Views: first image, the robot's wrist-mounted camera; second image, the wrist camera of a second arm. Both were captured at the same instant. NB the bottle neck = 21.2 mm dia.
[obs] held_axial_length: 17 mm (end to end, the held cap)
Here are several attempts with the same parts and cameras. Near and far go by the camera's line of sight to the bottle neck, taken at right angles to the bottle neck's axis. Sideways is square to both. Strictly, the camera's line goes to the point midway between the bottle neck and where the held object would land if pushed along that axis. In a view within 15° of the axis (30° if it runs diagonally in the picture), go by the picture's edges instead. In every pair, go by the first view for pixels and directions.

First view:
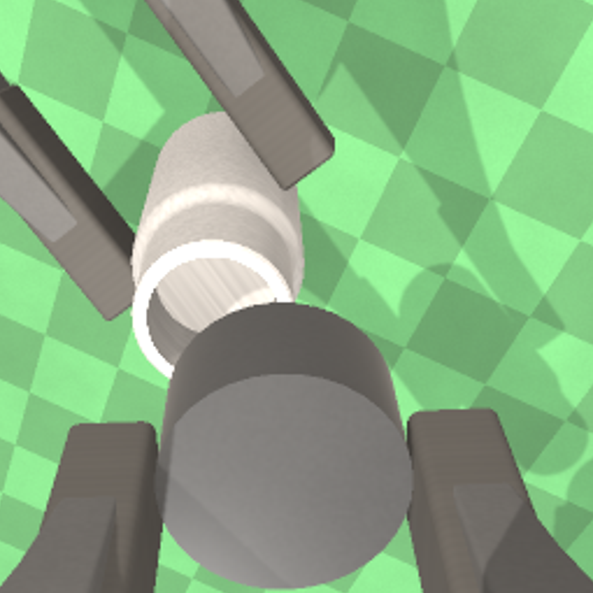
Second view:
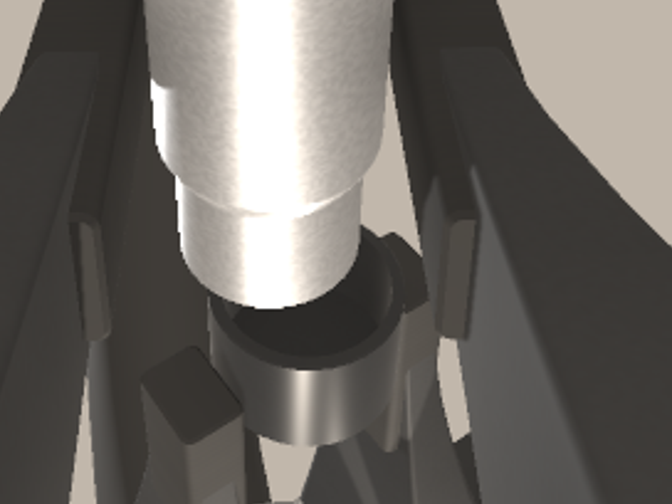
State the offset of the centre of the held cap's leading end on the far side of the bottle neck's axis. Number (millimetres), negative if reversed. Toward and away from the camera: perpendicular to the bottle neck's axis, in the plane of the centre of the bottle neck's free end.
+2.7
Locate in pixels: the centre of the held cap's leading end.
[280, 406]

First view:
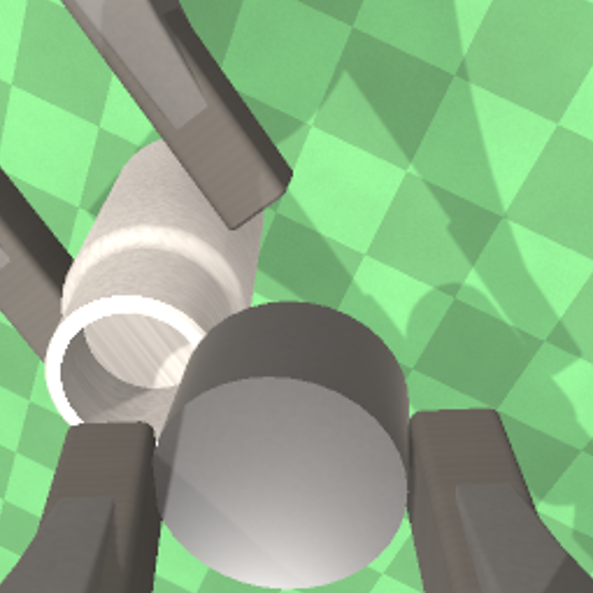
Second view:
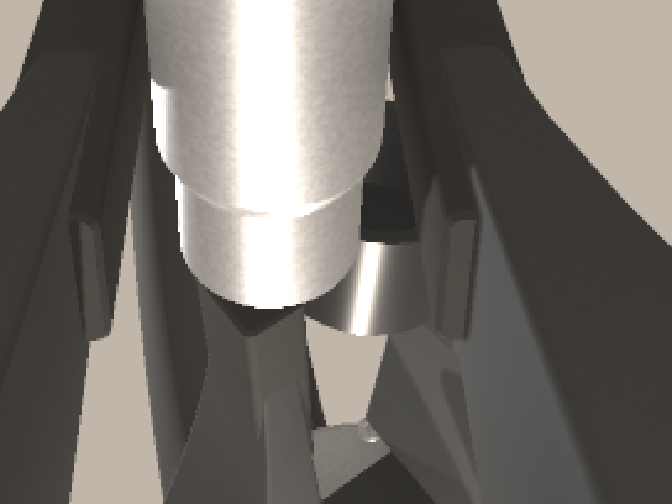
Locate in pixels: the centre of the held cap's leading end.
[293, 404]

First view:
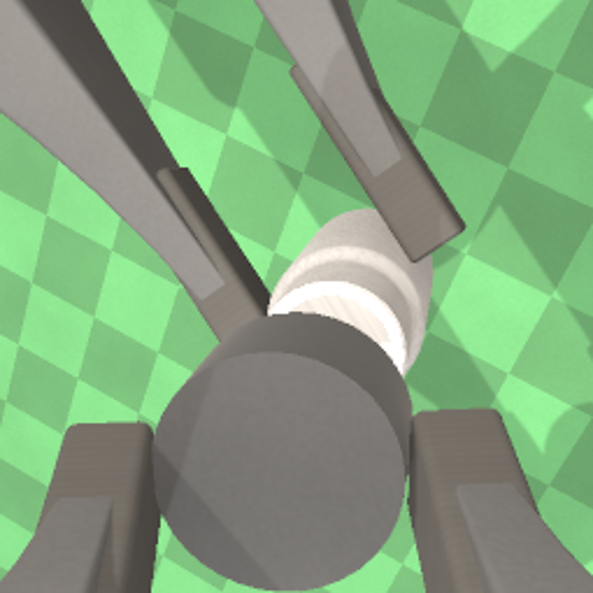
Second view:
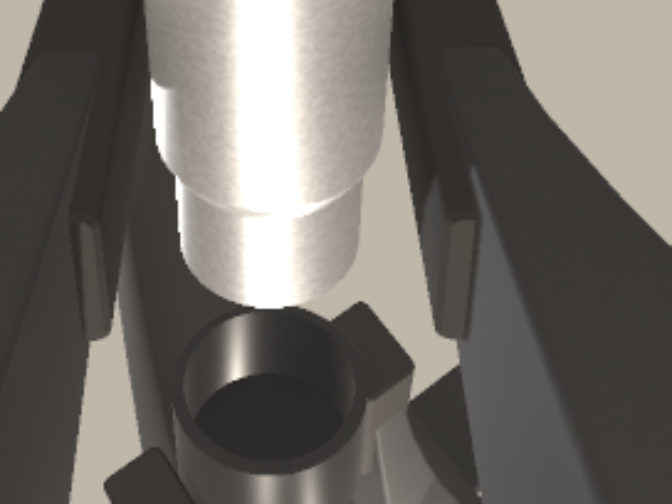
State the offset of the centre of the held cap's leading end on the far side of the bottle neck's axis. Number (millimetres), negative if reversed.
+0.1
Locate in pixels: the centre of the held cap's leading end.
[299, 422]

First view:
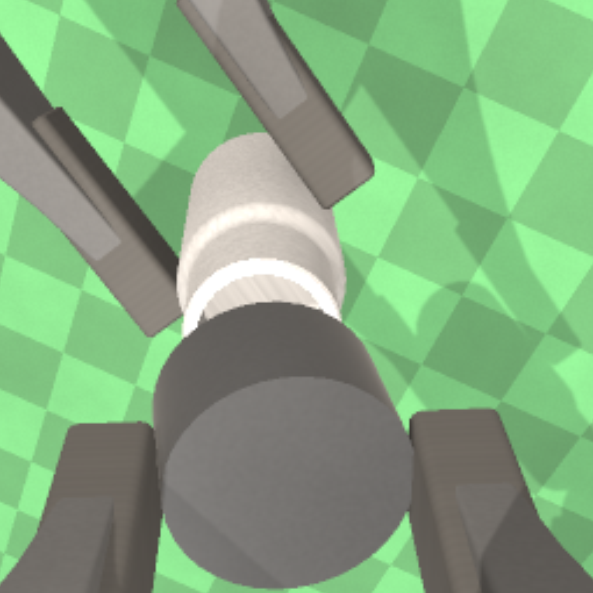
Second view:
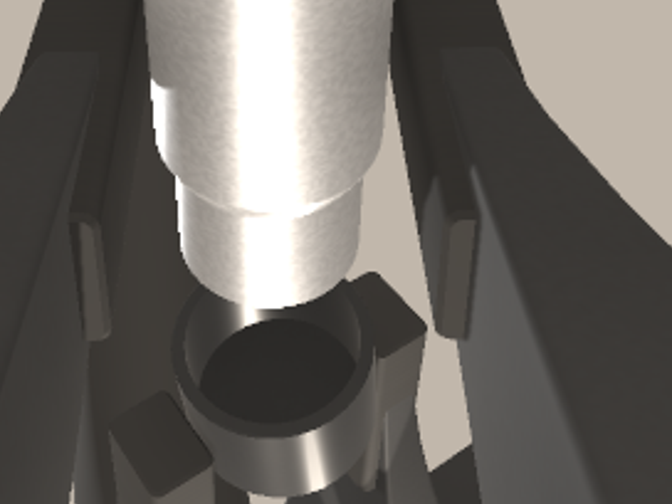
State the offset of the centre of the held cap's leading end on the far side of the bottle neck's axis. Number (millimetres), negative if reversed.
-0.1
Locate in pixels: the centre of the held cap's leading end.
[265, 404]

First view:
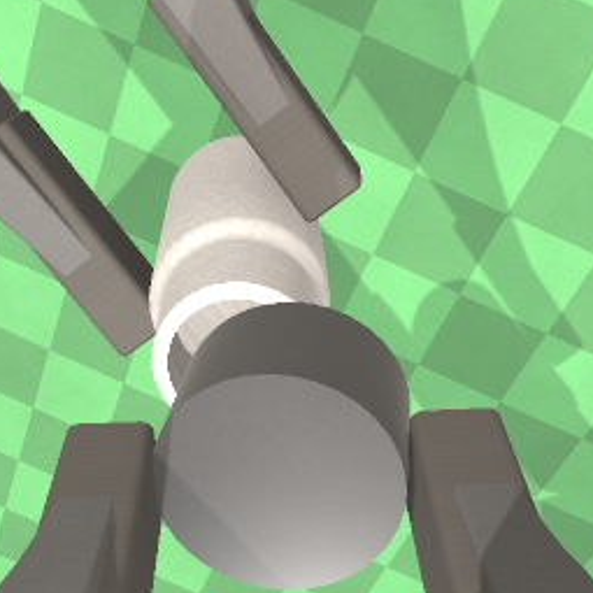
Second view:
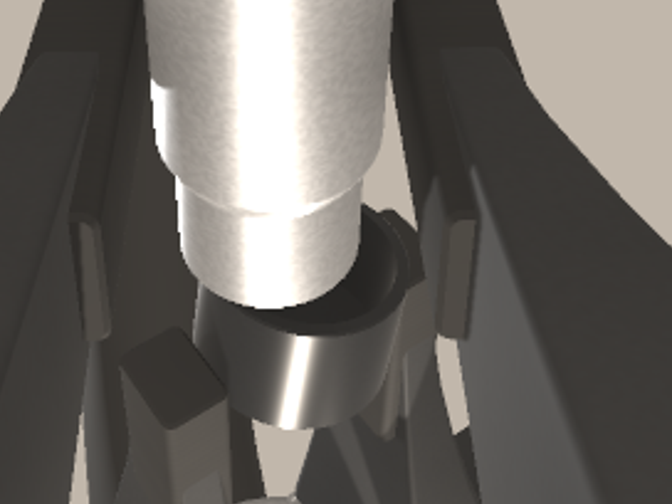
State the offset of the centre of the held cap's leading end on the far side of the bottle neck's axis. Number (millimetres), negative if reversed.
+1.1
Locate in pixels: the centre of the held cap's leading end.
[295, 406]

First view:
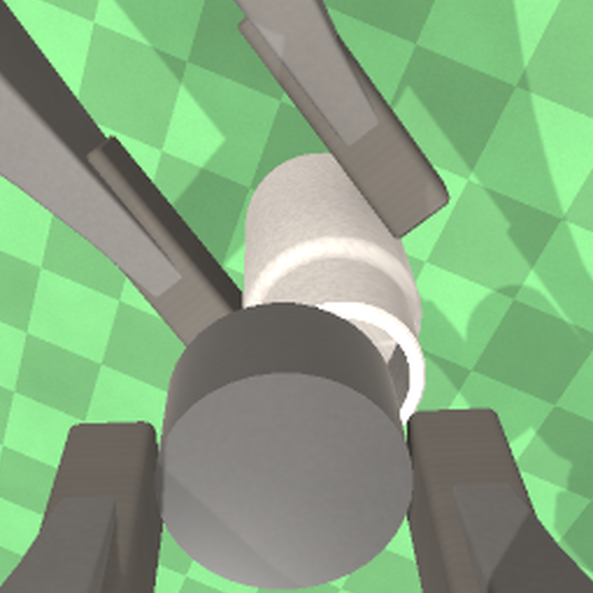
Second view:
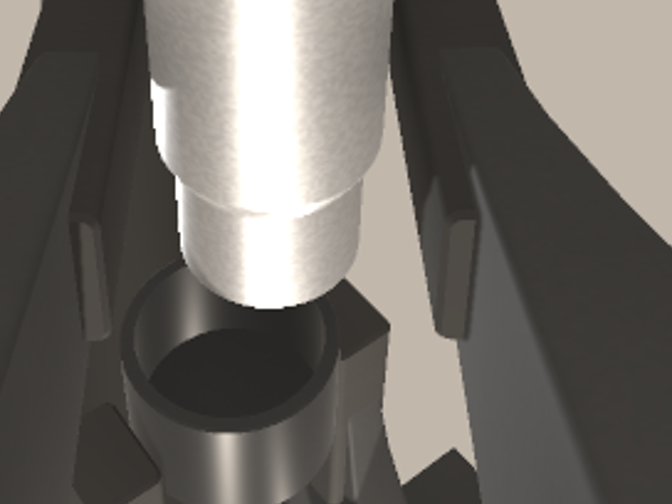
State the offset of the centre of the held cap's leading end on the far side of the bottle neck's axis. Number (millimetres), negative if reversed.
-2.7
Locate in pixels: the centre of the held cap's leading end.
[280, 406]
